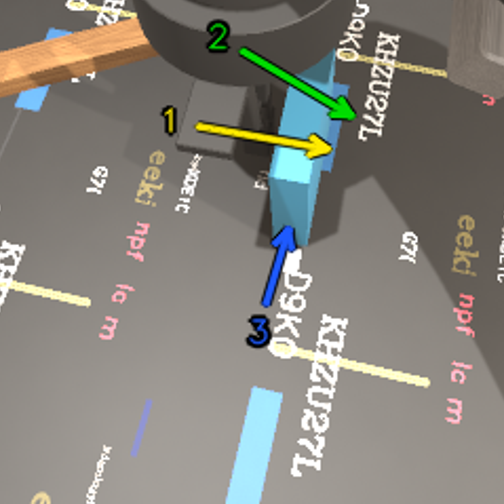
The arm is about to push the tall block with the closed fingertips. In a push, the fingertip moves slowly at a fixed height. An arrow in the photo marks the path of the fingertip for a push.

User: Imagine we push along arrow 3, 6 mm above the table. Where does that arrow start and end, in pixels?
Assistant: From (266, 303) to (288, 229)

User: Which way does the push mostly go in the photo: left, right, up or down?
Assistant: up

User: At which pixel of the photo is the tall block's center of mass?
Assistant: (303, 145)

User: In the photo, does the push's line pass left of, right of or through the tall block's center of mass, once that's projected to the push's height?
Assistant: Through it

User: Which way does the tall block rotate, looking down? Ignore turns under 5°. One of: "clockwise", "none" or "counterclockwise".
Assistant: none
